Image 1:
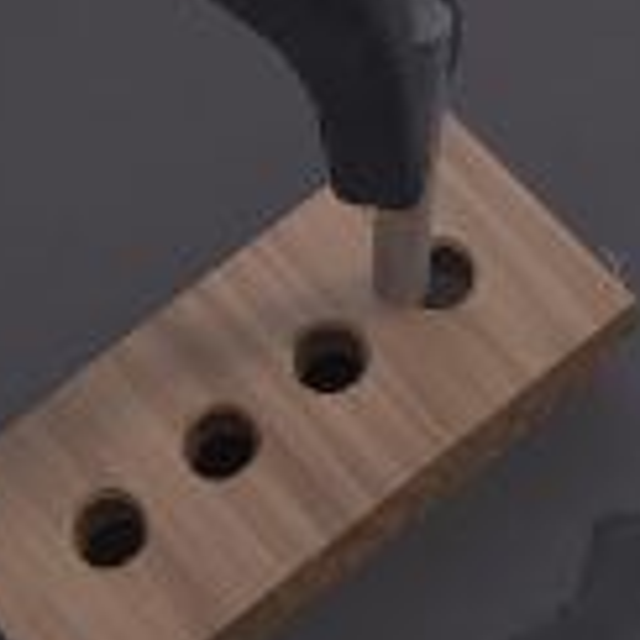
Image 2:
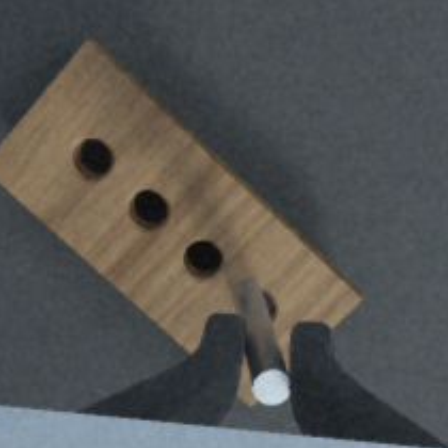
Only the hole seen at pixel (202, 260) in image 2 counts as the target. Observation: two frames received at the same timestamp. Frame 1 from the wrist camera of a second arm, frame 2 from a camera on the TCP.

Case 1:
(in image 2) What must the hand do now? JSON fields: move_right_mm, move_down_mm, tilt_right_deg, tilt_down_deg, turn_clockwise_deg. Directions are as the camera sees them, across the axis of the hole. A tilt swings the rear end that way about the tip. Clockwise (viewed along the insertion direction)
{"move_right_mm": -9.3, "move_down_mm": -6.6, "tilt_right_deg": -8, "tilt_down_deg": -6, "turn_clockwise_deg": 0}
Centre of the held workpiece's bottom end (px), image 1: x=399, y=283
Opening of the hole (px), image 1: x=327, y=357
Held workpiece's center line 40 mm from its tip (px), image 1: x=415, y=41
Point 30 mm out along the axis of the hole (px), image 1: x=292, y=222
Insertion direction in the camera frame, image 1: [0.00, 0.35, 0.94]
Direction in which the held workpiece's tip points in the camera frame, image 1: [-0.11, 0.47, 0.88]
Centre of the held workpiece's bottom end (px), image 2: x=246, y=292
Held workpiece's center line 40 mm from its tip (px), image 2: x=269, y=377
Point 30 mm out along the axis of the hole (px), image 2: x=186, y=299
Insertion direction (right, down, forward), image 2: [0.08, -0.30, 0.95]
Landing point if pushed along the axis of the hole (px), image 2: x=246, y=291
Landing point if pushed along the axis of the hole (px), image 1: x=400, y=286
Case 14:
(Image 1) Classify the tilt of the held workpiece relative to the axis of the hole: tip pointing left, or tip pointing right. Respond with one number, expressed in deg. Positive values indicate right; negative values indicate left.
-8
